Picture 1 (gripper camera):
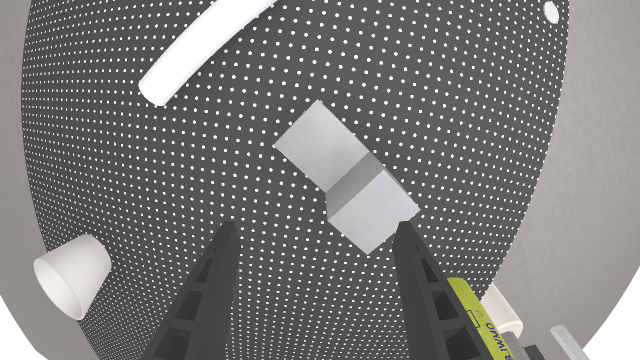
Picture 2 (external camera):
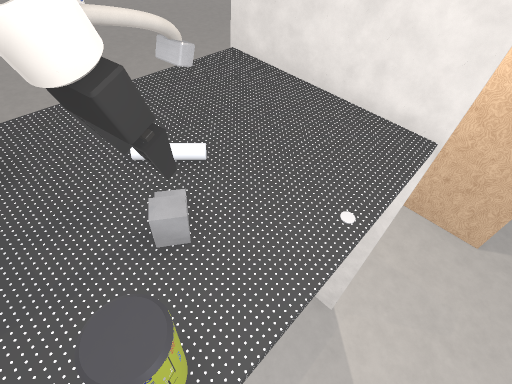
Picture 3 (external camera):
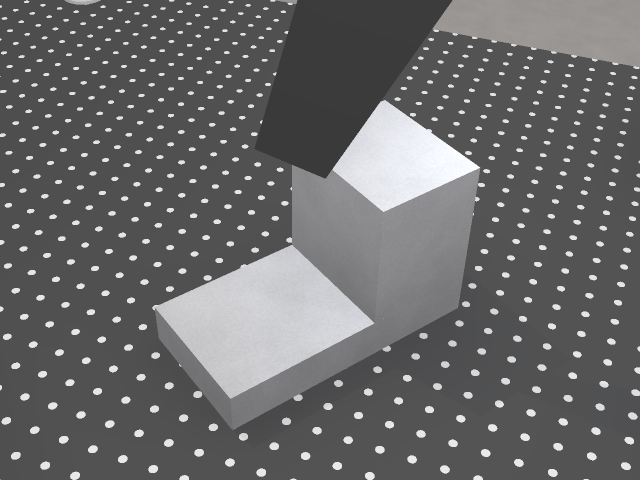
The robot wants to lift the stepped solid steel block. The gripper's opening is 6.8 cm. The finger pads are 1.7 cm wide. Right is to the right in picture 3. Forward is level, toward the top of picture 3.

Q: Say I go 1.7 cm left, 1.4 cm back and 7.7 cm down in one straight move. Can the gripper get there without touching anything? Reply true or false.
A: false
